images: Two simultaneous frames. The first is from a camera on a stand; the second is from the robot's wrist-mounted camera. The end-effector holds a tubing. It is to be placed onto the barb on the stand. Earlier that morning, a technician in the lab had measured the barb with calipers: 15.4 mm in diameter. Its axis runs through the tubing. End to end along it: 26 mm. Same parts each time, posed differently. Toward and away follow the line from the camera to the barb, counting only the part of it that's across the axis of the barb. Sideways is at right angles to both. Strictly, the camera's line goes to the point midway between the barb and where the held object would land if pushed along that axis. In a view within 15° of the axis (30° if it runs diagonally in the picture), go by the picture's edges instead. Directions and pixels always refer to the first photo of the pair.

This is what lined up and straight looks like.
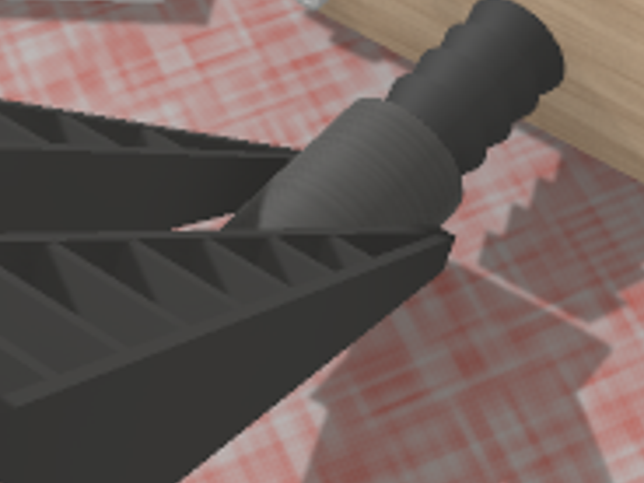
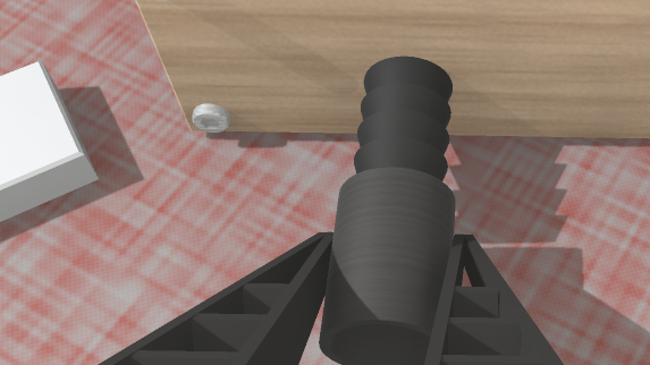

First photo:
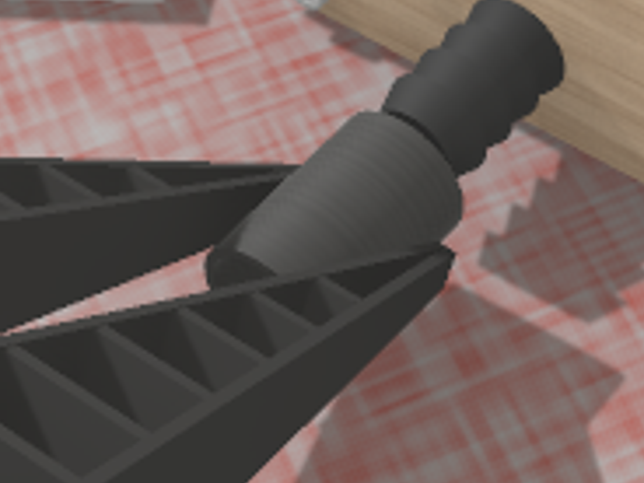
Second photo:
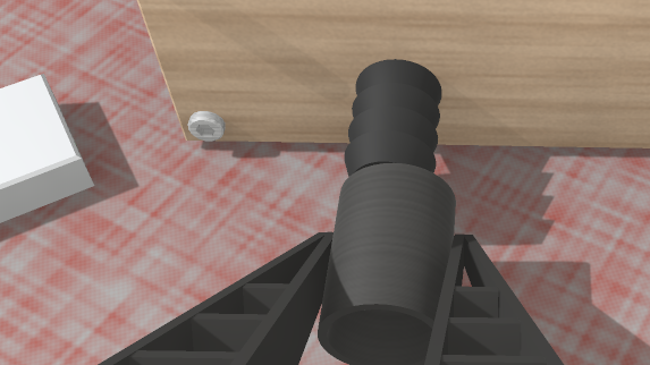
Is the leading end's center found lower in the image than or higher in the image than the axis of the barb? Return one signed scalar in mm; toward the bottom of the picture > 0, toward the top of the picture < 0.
1.3
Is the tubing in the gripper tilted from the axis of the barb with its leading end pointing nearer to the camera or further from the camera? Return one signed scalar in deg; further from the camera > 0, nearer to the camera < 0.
0
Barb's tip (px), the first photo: (412, 148)
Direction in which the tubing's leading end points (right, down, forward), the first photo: [0.55, -0.53, 0.64]
